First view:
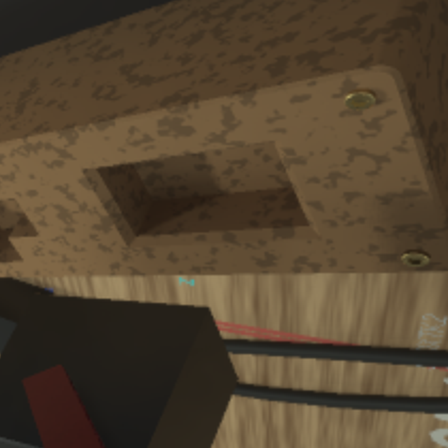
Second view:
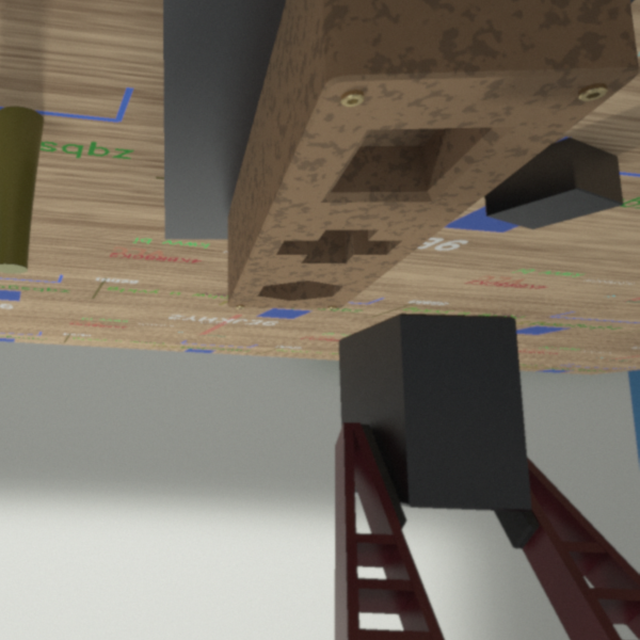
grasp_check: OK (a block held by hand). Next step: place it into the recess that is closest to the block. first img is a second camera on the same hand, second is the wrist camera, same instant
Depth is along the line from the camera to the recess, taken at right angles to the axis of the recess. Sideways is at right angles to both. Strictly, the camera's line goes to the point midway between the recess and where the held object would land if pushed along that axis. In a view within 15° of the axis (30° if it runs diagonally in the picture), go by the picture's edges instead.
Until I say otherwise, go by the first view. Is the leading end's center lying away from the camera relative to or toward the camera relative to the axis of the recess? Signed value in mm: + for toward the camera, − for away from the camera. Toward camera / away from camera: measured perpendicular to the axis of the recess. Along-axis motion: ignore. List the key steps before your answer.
The first view: leading end at (131, 331), recess at (192, 201)
The second view: leading end at (416, 328), recess at (403, 170)
Let g be the gap along the axis, d the offset away from the first view's camera, and s the offset to the right in the first view
s ≈ -0.1 mm
In the first view it looks 28.5 mm out along the axis: 0.74 g + 0.67 d = 28.5
In the second view it looks 0.7 mm across the axis (right is positive): 0.59 d + 0.81 s = 0.7
Solving: g = 37.3 mm, d = 1.3 mm
Final answer: -1.3

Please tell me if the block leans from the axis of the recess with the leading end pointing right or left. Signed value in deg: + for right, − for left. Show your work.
Leading end at (131, 331)
20 mm back along its center line: (94, 409)
If it were straight, that would be at (95, 409)
The difference has a component of 0.9 px left
At about 5.7 px/mm, that's 0.9 / 5.7 = 0.2 mm
Its back end leans asin(0.2 / 20) = 1° that way, so its leading end points right
Final answer: +1

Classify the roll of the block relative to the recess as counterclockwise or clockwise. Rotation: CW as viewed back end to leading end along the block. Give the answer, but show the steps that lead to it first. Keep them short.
Across its leading end, its midline runs from (55, 323) to (222, 341)
Matched to the recess, that would run from (58, 327) to (220, 337)
So it's rolled about 5° clockwise
Final answer: Clockwise
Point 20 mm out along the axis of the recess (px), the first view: (162, 267)
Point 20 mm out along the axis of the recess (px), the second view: (408, 253)
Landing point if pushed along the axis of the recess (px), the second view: (407, 171)
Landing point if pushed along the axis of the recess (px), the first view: (190, 205)
